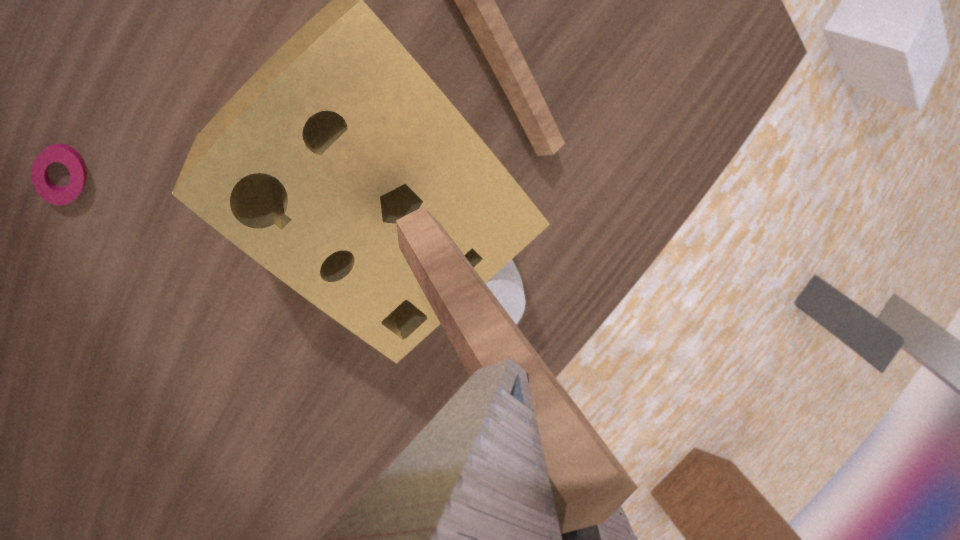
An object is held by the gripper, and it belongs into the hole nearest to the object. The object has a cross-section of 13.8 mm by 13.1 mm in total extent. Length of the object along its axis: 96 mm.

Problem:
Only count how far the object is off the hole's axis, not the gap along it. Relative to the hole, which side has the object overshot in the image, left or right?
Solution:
Right

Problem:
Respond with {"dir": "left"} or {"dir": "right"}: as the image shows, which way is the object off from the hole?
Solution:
{"dir": "right"}

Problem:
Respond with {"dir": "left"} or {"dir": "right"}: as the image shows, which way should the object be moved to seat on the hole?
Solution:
{"dir": "left"}

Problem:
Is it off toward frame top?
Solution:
No
